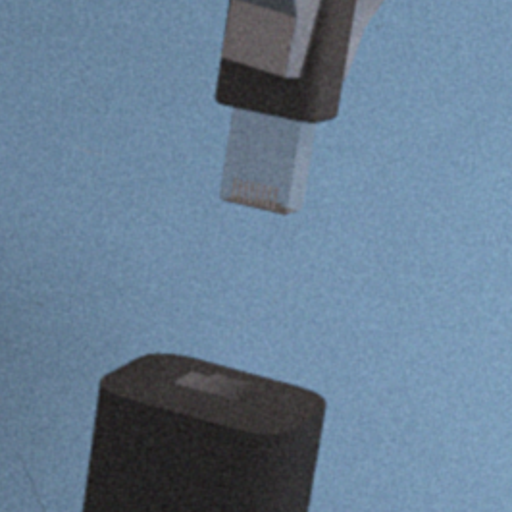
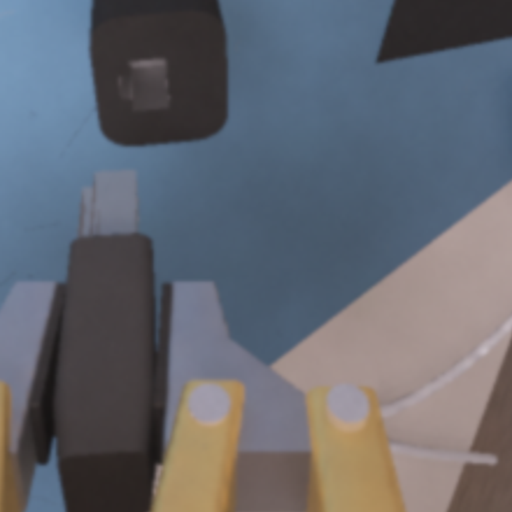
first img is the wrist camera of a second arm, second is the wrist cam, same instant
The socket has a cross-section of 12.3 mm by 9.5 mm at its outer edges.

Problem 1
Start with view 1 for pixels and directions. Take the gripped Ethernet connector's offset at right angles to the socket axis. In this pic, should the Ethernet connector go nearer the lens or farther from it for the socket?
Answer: Nearer

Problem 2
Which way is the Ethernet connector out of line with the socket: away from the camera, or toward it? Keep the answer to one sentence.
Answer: It is out of line away from the camera.

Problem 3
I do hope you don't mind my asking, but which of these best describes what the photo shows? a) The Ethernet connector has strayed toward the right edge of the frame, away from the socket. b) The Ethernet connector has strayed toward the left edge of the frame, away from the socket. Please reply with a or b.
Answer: a
